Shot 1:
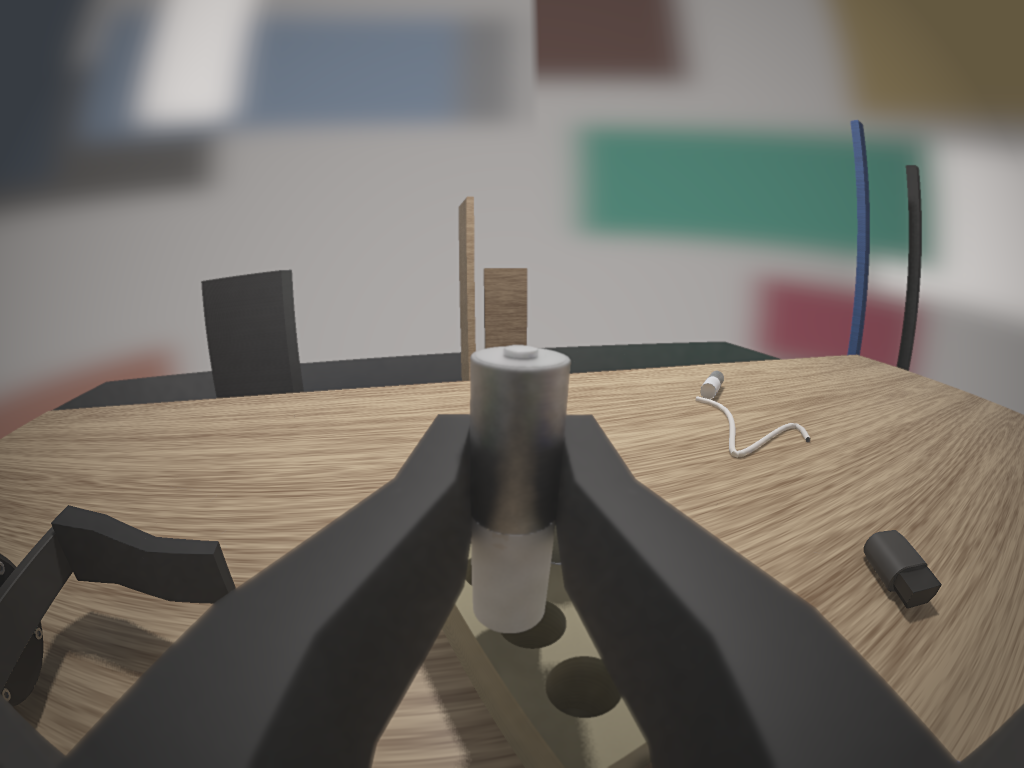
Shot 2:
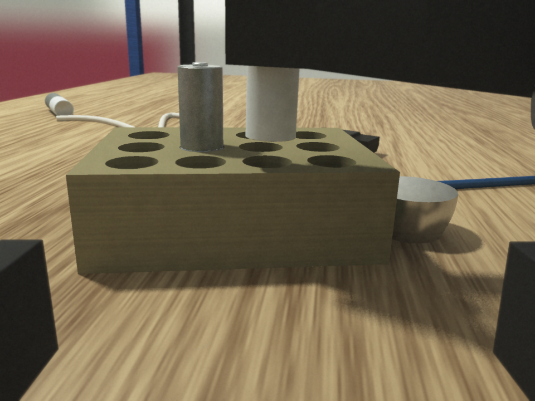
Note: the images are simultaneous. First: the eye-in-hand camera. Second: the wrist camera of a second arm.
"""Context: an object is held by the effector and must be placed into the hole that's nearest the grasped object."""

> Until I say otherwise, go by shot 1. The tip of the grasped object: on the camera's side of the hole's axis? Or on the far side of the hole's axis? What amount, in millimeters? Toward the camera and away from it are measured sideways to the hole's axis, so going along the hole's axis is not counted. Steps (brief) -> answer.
Shot 1: bottom at (508, 607), hole at (532, 622)
Shot 2: bottom at (270, 137), hole at (267, 161)
Let g be the gap along the axis, d the offset away from shot 1's camera, and s the offset to the right in shot 1
s ≈ -6.4 mm
In shot 1 it looks 3.7 mm out along the axis: 0.64 g + 0.77 d + 0.03 s = 3.7
In shot 2 it looks 8.6 mm out along the axis: 0.97 g + 0.1 d + 0.23 s = 8.6
Solving: g = 10.8 mm, d = -3.9 mm
Answer: camera's side, 3.9 mm
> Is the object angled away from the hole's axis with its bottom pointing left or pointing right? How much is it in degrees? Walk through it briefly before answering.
Bottom at (508, 607)
50 mm back along its center line: (517, 431)
If it were straight, that would be at (508, 431)
The difference has a component of 9.2 px right
At about 5.15 px/mm, that's 9.2 / 5.15 = 1.8 mm
Its upper end leans asin(1.8 / 50) = 2° that way, so its bottom points left
Answer: left, 2°
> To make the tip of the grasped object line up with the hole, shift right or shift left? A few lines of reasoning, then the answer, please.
Bottom at (508, 607), hole at (532, 622)
Gap along the axis ≈ 10.8 mm
Pushed straight in, it lands at (508, 632)
Its miss has a component of 23.2 px left
Scale that way ≈ 3.64 px/mm
Offset = 23.2 / 3.64 = 6.4 mm
Answer: right
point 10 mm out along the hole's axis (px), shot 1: (533, 599)
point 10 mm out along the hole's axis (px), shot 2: (267, 135)
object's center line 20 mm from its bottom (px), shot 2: (272, 81)
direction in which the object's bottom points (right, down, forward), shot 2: [-0.04, 0.95, 0.30]
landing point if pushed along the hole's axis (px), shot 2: (269, 166)
